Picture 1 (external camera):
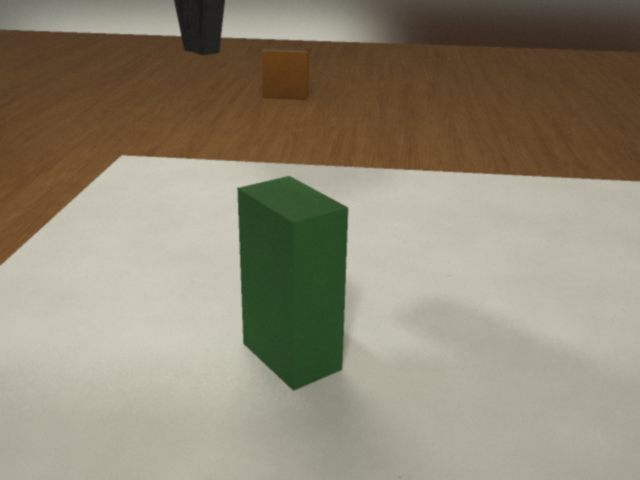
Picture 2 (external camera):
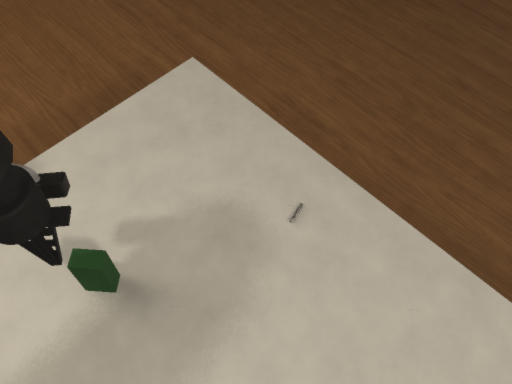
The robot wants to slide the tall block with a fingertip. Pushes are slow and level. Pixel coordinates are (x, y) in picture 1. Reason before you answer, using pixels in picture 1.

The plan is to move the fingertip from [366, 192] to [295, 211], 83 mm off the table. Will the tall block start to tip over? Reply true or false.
Center of mass: [291, 281]
The push is 83 mm up, and the edge of the base is 15 mm past the center of mass.
Tipping takes table friction over about 0.2, and most tables have more.
Answer: true
